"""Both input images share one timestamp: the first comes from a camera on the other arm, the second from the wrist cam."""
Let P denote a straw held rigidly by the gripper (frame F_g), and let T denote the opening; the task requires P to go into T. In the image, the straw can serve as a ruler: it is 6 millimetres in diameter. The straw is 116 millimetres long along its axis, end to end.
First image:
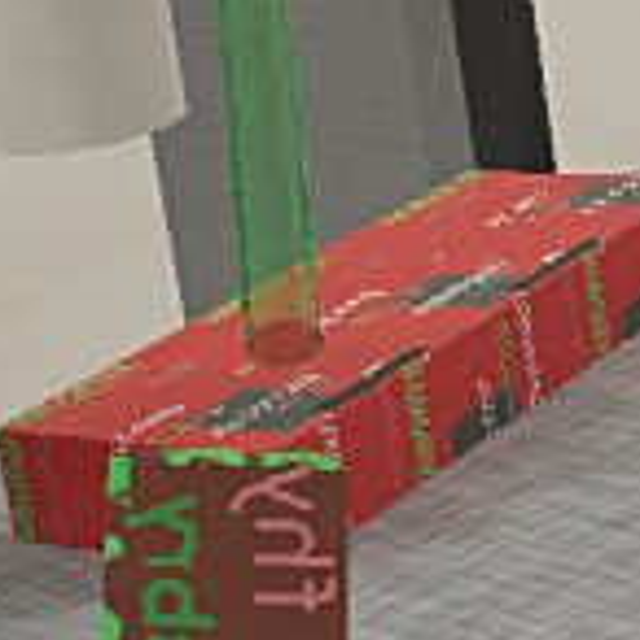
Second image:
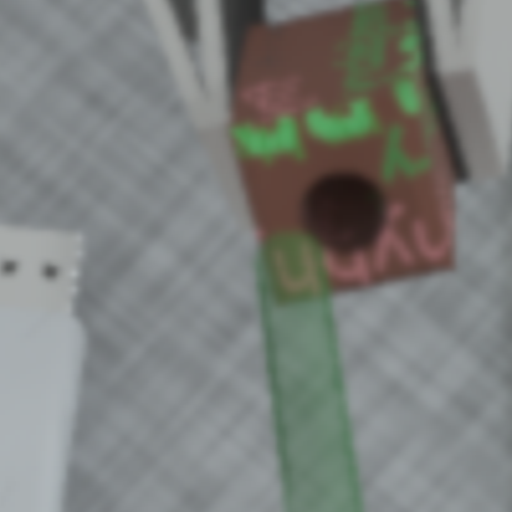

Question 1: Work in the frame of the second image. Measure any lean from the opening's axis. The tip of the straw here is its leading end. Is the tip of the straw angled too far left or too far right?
Too far left
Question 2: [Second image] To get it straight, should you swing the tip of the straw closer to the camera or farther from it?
farther
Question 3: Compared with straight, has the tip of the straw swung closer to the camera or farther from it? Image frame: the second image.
closer
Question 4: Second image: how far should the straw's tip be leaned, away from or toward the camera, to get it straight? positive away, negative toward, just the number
+11.0°
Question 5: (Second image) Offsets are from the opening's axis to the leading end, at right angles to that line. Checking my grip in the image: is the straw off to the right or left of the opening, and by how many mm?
Left, 4.2 mm
